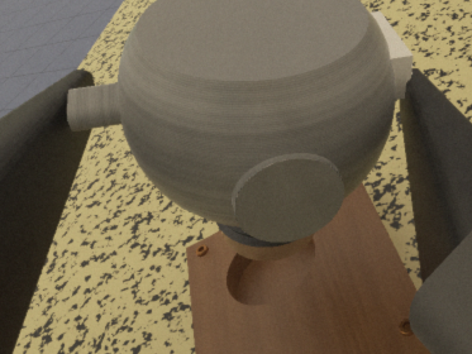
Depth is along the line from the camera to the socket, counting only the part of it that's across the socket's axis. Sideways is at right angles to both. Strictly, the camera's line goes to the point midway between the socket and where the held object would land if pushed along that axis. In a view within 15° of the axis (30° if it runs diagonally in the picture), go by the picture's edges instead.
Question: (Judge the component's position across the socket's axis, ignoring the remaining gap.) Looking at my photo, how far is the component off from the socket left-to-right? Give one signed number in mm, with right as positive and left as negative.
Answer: +5.4 mm
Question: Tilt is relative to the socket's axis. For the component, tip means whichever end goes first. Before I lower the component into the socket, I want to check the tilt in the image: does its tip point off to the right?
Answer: No
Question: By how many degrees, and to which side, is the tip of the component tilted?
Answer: 20° to the left
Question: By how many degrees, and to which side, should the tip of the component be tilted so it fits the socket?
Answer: 20° to the right
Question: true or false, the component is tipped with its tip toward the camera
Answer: false
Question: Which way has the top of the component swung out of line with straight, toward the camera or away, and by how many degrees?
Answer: Toward the camera, 11°
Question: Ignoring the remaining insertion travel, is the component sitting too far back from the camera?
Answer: No.
